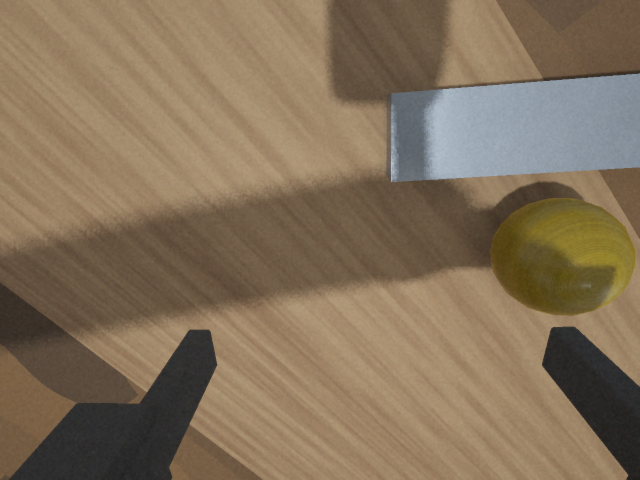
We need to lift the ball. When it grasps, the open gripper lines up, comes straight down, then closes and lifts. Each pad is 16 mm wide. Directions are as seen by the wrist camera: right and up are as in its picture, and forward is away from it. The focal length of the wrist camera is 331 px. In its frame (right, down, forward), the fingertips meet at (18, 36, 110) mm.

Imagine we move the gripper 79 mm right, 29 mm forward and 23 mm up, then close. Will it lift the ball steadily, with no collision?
Yes.

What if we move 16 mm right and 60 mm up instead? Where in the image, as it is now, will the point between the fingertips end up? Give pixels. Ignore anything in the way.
(421, 167)

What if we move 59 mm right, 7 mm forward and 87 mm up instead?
(537, 95)
